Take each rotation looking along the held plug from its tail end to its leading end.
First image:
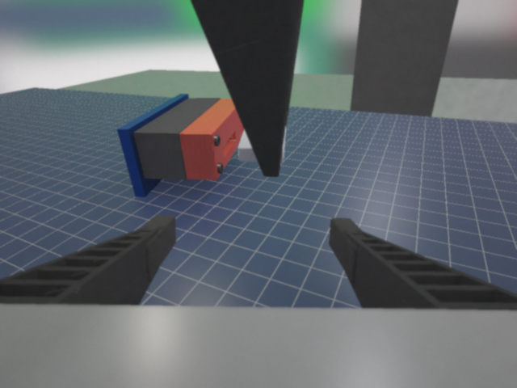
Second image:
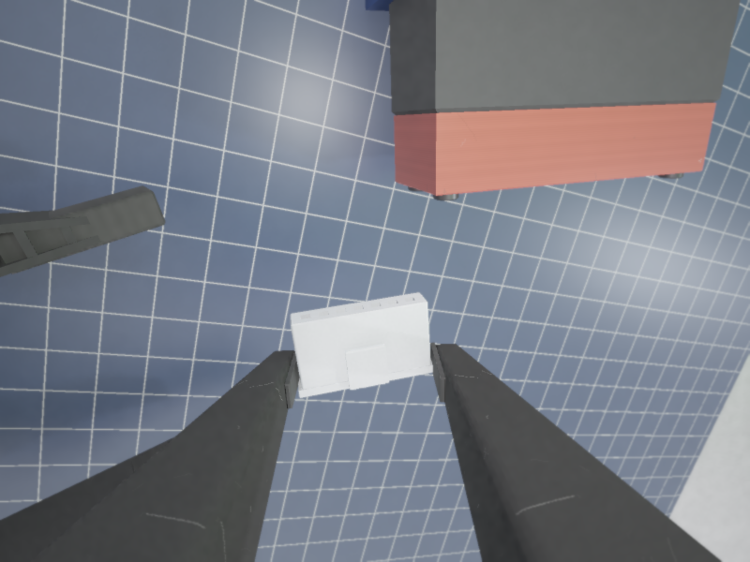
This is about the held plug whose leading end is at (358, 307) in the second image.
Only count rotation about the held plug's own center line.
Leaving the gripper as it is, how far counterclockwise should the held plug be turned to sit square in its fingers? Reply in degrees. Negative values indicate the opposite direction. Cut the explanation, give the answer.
10
